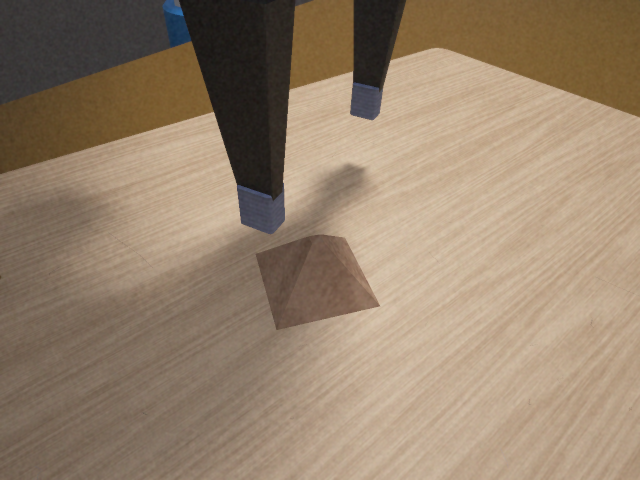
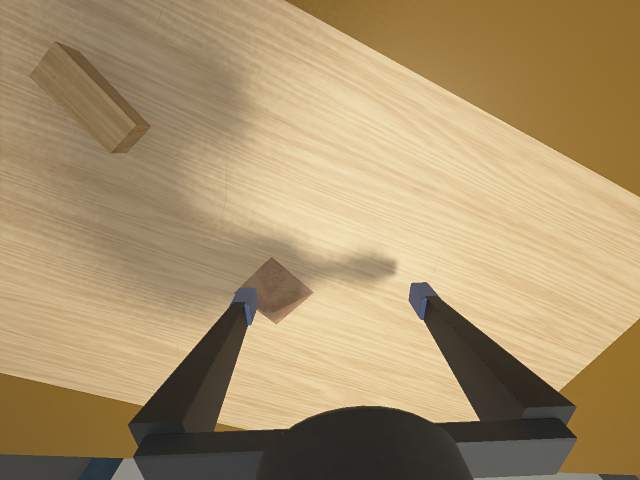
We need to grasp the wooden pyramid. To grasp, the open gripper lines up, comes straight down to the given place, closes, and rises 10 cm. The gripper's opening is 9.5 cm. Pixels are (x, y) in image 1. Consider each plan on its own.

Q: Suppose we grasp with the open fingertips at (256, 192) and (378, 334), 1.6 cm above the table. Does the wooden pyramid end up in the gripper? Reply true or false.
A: false

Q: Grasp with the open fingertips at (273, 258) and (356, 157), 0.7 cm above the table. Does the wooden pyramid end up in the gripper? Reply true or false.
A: false
